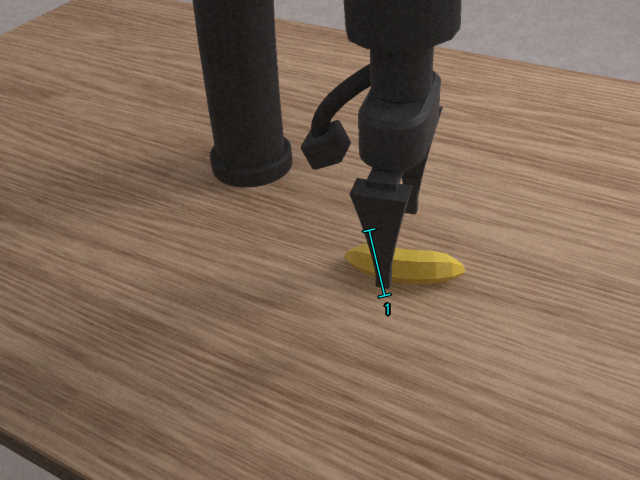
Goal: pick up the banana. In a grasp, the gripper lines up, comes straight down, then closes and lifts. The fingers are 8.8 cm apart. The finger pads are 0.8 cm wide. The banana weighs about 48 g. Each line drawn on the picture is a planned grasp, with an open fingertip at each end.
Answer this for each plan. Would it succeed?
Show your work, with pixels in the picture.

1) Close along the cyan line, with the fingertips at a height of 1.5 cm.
Open fingertips: (369, 230) and (384, 295)
Way in: clear.
The fingers overlap it by 1.1 cm from their tips.
They meet a corner or a slope.
That's too steep for friction to hold.
Answer: No
